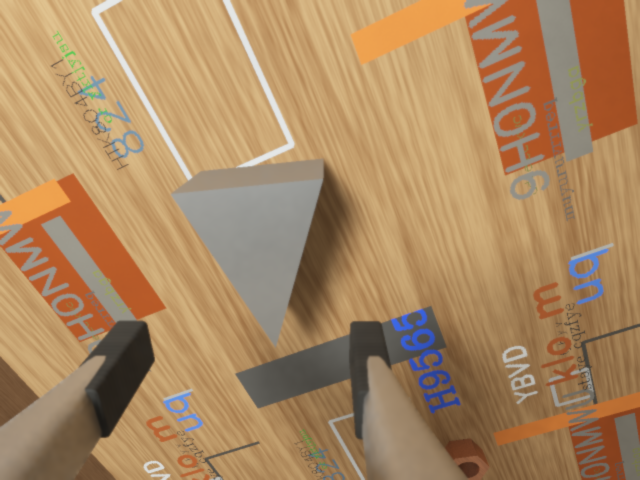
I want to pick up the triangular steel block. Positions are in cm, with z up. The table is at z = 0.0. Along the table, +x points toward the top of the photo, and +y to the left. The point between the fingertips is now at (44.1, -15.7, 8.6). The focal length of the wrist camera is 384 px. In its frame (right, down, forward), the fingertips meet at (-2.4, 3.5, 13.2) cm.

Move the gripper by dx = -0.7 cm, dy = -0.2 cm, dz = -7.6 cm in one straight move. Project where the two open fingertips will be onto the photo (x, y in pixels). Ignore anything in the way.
(217, 262) and (344, 262)

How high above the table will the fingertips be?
1.0 cm

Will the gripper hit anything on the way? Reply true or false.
false

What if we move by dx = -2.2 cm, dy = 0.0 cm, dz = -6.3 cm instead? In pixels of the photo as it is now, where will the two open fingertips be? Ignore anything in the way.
(209, 299) and (341, 299)

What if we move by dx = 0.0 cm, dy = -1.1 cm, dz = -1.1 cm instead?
(193, 323) and (376, 323)

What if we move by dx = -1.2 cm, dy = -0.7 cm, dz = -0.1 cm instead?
(177, 366) and (367, 366)
